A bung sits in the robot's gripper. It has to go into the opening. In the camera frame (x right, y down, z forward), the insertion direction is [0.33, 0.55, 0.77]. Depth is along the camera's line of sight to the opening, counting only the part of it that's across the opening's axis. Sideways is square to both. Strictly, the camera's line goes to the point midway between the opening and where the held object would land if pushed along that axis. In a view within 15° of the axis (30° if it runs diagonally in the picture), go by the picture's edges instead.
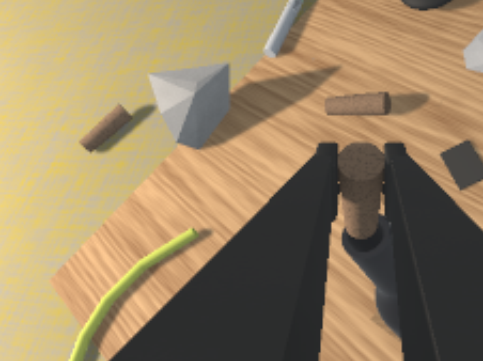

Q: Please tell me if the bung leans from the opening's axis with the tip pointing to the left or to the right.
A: left
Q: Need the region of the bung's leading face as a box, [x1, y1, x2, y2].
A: [345, 210, 377, 239]
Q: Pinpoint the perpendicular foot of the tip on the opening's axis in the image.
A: (360, 227)
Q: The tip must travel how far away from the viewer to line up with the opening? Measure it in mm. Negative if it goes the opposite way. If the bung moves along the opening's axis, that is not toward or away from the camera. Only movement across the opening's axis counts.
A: -0.5
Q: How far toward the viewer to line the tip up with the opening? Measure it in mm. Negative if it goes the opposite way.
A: 0.5
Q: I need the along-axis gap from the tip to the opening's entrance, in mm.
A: 5.4 mm
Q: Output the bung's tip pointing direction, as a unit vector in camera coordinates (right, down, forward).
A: [0.00, 0.59, 0.81]
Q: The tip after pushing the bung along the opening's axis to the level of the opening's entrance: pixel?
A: (366, 231)
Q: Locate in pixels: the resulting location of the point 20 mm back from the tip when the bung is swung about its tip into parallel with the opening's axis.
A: (339, 195)
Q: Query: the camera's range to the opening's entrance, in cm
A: 19.1 cm
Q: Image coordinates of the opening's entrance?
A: (365, 234)
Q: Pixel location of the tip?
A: (361, 224)
